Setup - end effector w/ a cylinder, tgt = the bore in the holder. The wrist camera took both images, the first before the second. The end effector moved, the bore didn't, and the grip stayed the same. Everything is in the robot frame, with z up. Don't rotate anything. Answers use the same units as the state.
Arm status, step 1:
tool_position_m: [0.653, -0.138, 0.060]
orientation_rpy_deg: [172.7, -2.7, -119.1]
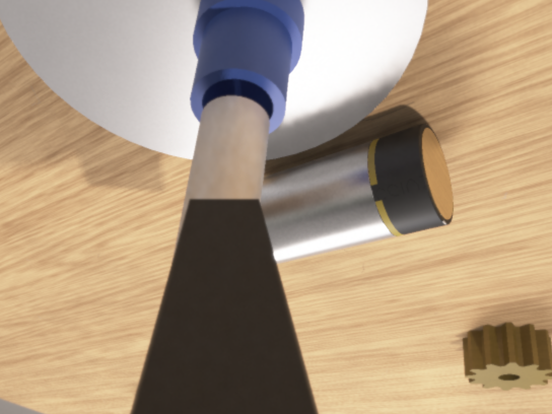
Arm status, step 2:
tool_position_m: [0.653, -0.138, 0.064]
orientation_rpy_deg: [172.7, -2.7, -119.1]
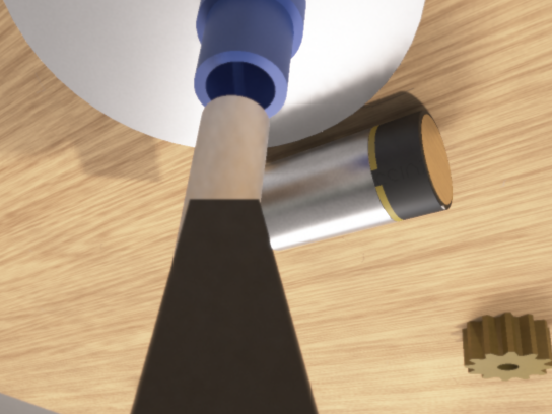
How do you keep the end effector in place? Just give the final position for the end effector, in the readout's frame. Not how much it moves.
[0.653, -0.138, 0.064]
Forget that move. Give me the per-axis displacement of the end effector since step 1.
[0.000, 0.000, 0.004]
